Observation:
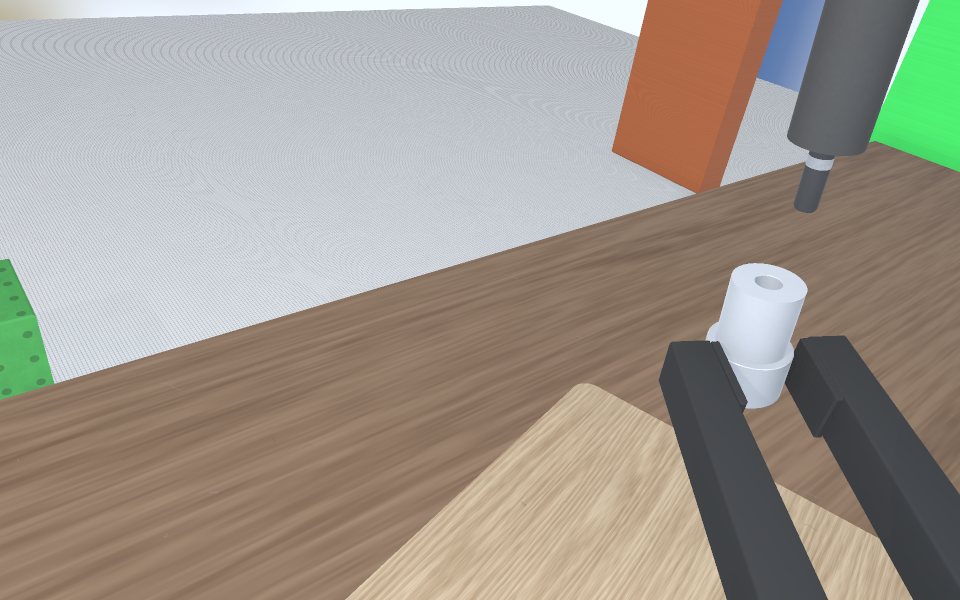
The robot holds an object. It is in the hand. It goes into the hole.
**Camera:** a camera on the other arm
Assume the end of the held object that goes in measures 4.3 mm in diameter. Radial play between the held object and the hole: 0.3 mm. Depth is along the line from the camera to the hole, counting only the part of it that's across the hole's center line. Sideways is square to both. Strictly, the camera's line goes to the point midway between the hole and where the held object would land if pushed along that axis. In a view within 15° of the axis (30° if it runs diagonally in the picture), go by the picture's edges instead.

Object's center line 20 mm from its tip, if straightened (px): (838, 102)
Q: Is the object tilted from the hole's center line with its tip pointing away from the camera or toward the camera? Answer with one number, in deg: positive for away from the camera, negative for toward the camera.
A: 0
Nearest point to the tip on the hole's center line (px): (784, 230)
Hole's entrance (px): (768, 282)
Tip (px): (804, 208)
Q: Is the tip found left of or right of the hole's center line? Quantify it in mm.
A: Right, 2 mm
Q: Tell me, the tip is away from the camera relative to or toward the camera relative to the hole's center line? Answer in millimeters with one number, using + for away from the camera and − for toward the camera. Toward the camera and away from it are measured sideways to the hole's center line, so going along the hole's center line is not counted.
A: 11
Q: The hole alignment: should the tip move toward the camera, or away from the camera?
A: Toward
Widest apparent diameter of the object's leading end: 21 px
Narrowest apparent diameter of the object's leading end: 8 px
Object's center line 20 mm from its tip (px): (838, 102)
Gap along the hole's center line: 11 mm
